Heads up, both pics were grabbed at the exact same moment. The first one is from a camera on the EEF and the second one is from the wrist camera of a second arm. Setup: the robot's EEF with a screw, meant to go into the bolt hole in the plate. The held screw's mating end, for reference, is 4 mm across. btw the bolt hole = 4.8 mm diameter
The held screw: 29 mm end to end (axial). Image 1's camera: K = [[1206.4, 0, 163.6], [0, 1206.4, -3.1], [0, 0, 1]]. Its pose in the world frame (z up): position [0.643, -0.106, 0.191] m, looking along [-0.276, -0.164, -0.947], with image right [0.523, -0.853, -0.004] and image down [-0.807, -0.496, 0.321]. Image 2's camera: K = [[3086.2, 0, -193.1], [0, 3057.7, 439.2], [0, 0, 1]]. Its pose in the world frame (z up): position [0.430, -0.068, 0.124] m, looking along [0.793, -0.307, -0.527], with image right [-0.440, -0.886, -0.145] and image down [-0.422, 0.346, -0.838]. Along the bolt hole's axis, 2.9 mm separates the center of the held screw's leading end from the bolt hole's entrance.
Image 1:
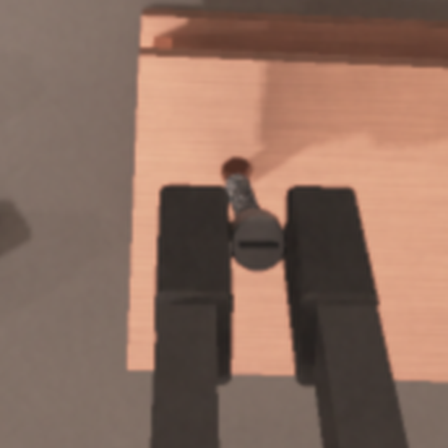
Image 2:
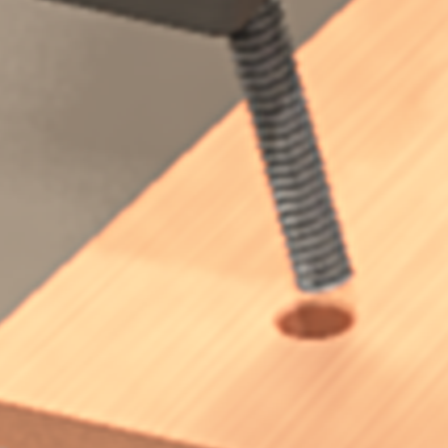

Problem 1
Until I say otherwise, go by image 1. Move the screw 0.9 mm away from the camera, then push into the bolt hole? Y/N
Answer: No. That move goes the wrong way. Tilt the screw's rear end 4° left and 12° away from the camera, pivoting on its tip. Move the screw 0.9 mm towards the camera. Then slide it straight in.
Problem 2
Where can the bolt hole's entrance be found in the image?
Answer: (237,172)
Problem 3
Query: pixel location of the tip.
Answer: (238,185)
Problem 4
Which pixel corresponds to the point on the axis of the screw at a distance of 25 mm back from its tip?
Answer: (255,234)
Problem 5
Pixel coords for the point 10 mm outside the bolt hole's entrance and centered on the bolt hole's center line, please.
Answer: (240,203)
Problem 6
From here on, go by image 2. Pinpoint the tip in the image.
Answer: (325,282)
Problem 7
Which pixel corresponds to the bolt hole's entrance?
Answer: (315,318)
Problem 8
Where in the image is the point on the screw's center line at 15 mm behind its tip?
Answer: (266,66)
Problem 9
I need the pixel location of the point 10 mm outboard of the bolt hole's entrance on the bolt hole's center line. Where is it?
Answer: (306,181)
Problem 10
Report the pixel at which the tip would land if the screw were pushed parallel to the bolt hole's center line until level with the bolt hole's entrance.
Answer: (328,320)
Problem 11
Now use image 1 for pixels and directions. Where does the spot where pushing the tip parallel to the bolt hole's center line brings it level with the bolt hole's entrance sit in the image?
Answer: (237,177)
